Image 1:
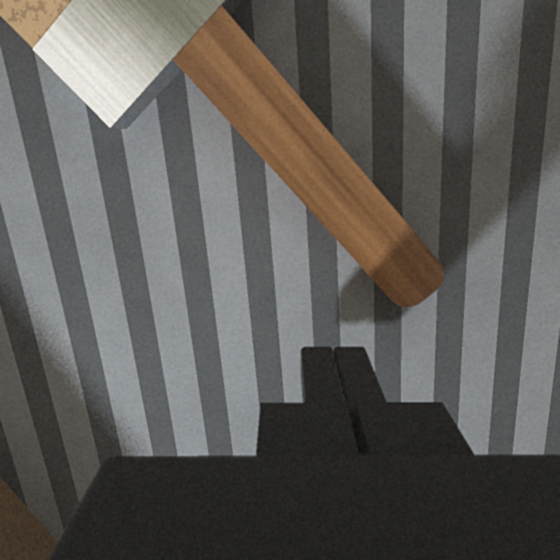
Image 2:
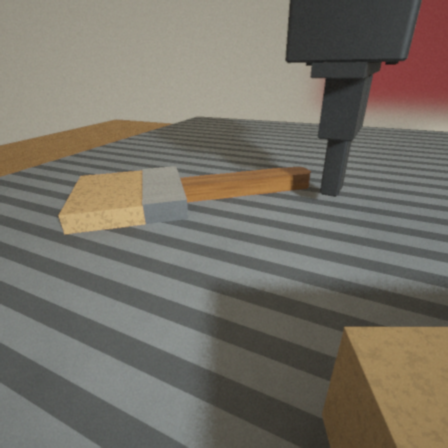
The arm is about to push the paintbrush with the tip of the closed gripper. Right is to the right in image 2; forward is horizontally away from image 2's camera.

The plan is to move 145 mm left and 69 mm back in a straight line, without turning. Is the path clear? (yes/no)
yes
